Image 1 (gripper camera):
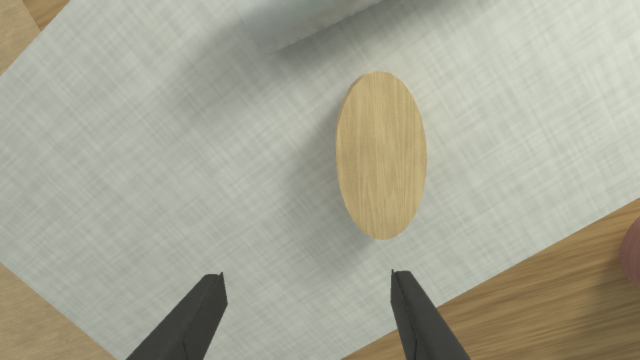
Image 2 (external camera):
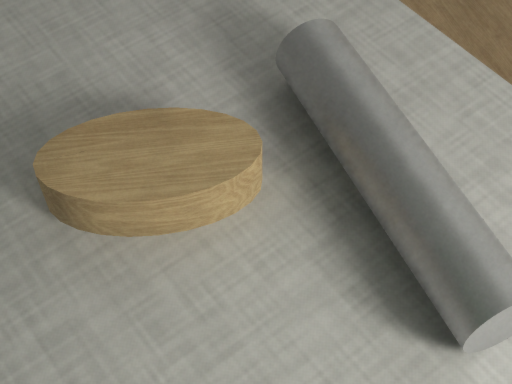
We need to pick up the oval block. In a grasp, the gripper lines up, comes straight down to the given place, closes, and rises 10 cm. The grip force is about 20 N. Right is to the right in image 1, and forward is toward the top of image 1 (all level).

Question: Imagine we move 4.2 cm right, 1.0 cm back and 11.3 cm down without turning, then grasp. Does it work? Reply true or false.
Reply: true
